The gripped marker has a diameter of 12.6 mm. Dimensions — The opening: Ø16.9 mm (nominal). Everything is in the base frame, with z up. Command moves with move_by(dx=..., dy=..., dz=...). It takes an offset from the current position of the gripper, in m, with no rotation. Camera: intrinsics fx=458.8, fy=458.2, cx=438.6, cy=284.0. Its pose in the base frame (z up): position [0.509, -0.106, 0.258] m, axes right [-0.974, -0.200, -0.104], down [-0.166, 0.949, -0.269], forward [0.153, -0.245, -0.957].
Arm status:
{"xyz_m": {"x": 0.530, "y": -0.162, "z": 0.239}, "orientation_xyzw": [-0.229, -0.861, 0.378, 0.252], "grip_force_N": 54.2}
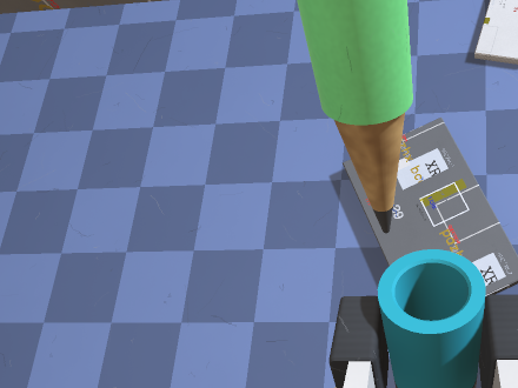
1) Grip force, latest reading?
54.2 N
